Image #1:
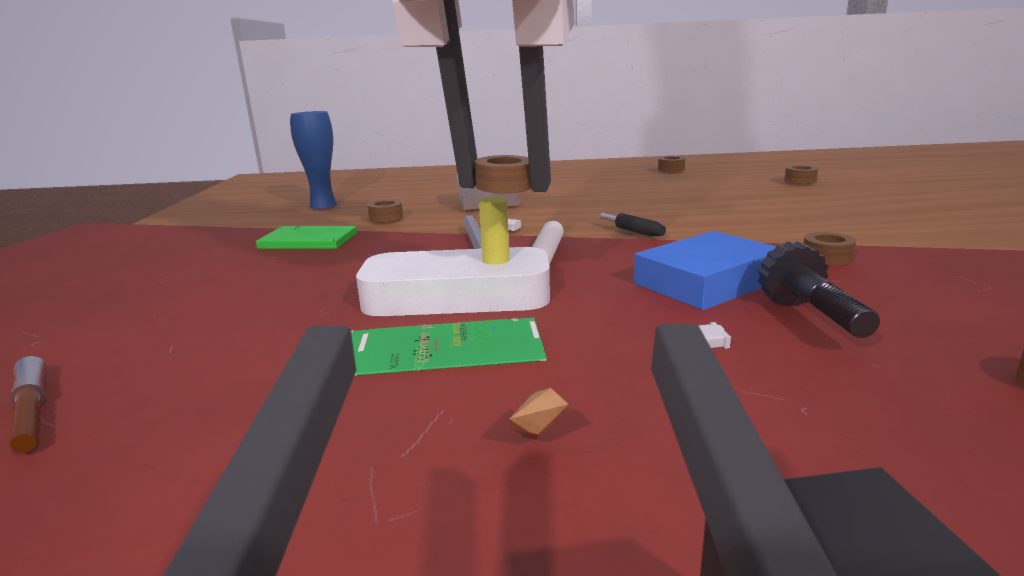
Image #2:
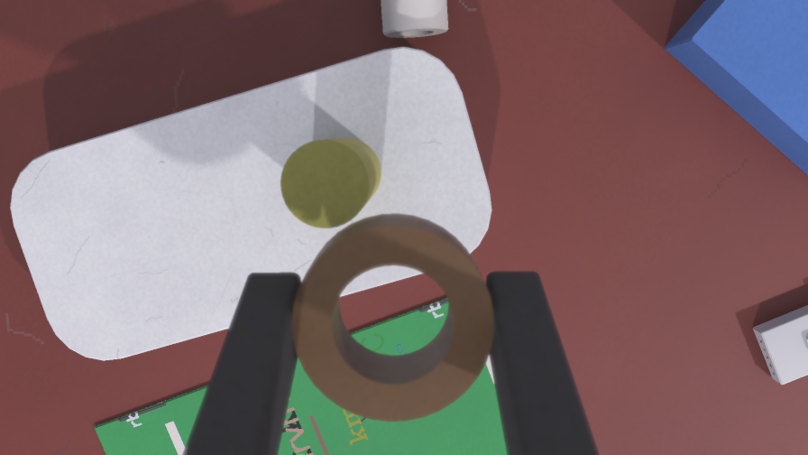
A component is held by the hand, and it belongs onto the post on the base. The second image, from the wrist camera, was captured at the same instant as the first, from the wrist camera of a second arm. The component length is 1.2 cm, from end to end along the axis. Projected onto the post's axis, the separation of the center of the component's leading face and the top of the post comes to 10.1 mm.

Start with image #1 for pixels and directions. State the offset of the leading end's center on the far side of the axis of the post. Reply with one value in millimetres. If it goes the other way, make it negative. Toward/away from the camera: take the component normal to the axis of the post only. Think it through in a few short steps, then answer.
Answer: Leading end at (504, 186), post at (492, 199)
Gap along the axis ≈ 10.1 mm
Pushed straight on, it lands at (505, 208)
Its miss has a component of 9.3 px nearer to the camera
Scale that way ≈ 0.5 px/mm
Offset = 9.3 / 0.5 = 18.6 mm
So: -18.6
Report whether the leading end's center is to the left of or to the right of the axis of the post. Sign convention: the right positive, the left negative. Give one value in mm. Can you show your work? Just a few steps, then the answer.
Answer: Leading end at (504, 186), post at (492, 199)
Gap along the axis ≈ 10.1 mm
Pushed straight on, it lands at (505, 208)
Its miss has a component of 12.3 px to the right
Scale that way ≈ 2.14 px/mm
Offset = 12.3 / 2.14 = 5.7 mm
So: 5.7
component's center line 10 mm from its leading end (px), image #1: (504, 164)
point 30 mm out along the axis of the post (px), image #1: (489, 136)
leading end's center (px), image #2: (393, 302)
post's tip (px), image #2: (324, 184)
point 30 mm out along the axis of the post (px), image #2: (288, 203)
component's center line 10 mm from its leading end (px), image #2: (393, 322)
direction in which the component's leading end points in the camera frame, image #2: [0.00, -0.15, 0.99]
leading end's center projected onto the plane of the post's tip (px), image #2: (396, 287)
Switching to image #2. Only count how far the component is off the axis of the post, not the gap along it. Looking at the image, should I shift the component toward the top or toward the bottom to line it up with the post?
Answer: Shift it toward the top of the image.
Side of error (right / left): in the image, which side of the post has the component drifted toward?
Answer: Right
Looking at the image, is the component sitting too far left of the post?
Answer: No
